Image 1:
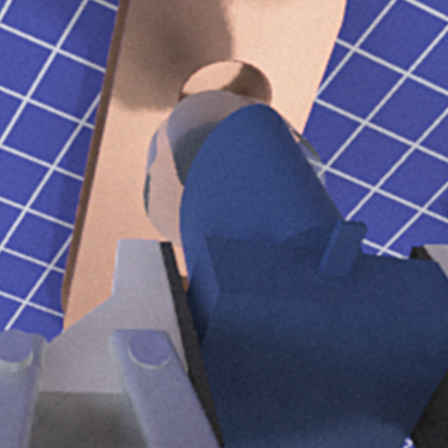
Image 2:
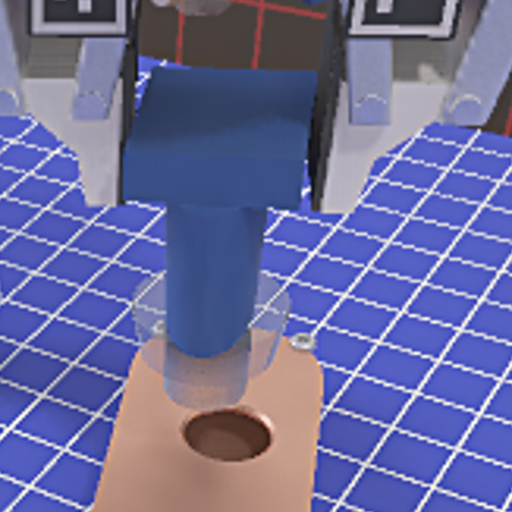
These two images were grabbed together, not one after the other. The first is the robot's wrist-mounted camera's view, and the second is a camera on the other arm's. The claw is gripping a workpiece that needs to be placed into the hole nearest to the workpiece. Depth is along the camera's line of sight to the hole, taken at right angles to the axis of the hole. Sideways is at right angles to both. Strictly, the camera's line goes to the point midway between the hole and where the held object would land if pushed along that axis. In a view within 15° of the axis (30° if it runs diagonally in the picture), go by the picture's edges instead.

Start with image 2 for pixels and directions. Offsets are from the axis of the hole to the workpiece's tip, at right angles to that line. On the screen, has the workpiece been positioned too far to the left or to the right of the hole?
It has been positioned too far to the left.

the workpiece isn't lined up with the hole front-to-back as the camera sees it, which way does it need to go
forward, toward the camera

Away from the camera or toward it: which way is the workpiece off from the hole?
away

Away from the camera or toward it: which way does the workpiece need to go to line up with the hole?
toward
